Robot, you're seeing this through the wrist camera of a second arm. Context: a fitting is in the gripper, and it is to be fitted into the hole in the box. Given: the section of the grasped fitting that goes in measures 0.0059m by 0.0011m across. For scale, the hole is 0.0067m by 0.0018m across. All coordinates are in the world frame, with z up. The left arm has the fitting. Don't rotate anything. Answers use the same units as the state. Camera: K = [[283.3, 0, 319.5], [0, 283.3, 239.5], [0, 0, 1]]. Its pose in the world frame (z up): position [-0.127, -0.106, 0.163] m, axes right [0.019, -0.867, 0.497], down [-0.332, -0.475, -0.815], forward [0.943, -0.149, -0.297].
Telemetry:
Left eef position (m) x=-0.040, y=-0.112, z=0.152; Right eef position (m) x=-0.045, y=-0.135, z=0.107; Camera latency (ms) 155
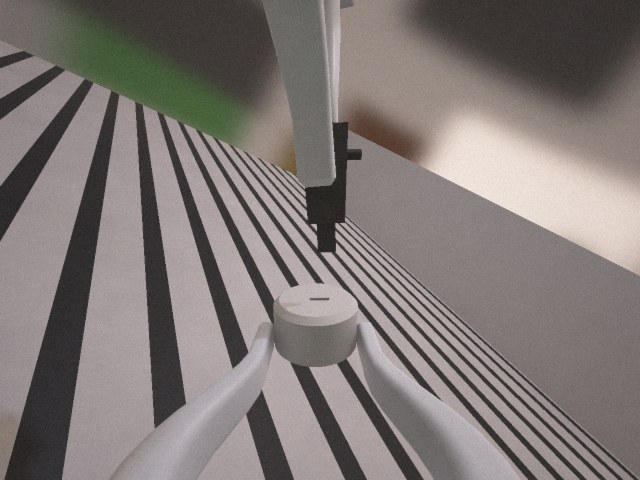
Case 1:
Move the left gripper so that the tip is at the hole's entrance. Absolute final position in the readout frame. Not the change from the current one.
x=-0.042, y=-0.118, z=0.137
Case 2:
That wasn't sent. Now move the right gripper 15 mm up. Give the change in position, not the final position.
x=0.000, y=0.000, z=0.015
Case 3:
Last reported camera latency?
155 ms
